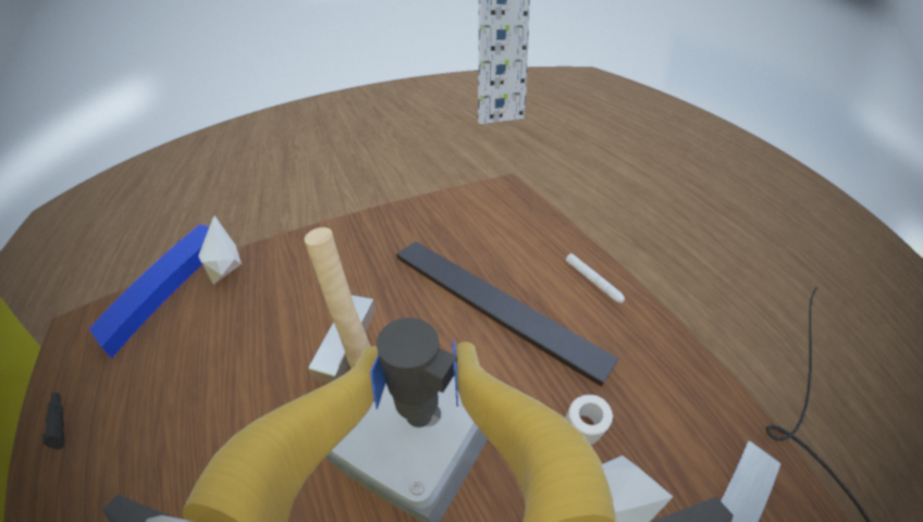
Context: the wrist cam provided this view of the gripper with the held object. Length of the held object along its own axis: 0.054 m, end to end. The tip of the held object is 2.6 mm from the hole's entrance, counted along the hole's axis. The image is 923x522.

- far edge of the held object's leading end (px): [416, 406]
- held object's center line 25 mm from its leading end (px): [414, 388]
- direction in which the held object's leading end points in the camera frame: [-0.03, 0.76, 0.65]
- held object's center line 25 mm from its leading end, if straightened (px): [411, 388]
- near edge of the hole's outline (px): [430, 426]
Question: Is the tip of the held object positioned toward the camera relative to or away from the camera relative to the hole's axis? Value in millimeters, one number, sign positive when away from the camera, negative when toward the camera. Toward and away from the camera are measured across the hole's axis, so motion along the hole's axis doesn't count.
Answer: -1.6
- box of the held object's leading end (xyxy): [406, 405, 431, 427]
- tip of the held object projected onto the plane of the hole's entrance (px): [419, 419]
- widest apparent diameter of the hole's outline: 29 px
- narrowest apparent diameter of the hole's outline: 25 px
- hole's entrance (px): [427, 414]
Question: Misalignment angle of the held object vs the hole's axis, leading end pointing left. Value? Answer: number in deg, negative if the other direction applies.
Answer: 2
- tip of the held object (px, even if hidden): [418, 416]
